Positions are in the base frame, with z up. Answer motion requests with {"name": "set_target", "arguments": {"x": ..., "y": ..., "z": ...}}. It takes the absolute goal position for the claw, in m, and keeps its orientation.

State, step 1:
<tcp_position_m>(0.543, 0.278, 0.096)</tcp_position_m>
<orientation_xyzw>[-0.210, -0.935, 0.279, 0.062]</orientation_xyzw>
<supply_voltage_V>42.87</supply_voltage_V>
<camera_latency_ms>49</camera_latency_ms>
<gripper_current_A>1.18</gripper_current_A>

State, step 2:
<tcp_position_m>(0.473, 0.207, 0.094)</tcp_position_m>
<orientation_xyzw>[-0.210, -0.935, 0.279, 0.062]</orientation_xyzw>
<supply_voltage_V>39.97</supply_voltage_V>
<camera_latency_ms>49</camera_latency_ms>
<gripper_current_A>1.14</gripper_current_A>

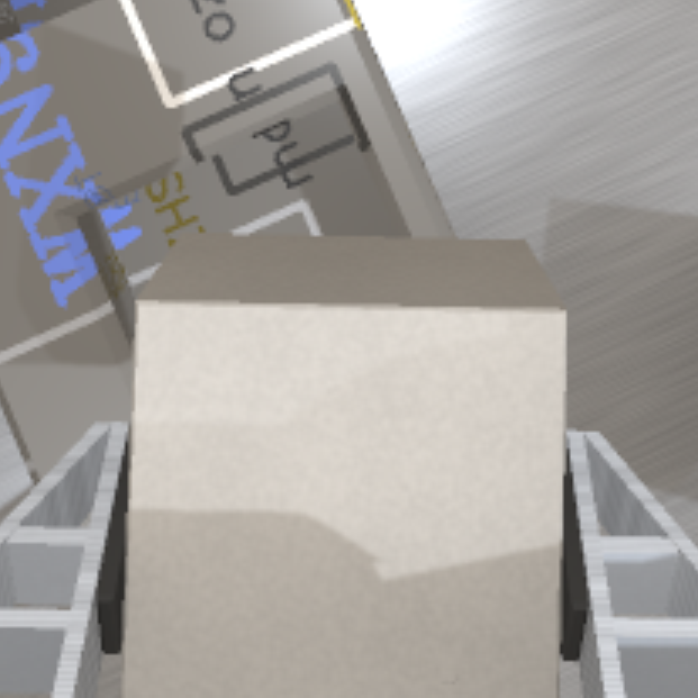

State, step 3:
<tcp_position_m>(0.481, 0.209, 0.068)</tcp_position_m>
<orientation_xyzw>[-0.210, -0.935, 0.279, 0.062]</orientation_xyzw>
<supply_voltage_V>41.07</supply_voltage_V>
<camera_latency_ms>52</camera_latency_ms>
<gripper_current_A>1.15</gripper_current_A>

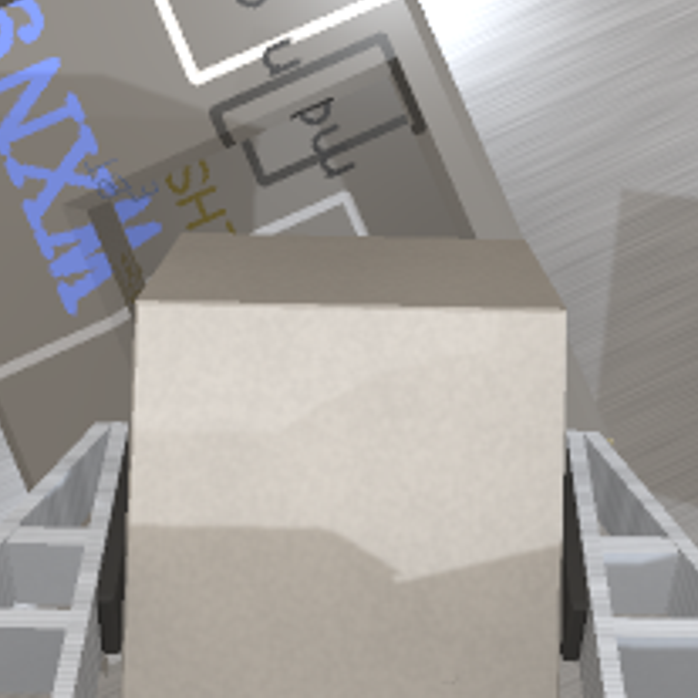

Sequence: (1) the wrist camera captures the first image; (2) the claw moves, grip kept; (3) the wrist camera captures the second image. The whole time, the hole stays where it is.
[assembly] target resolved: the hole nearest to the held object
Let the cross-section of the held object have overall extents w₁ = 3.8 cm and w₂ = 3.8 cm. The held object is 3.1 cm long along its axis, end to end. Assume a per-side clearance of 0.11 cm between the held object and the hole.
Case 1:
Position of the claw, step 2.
(0.473, 0.207, 0.094)
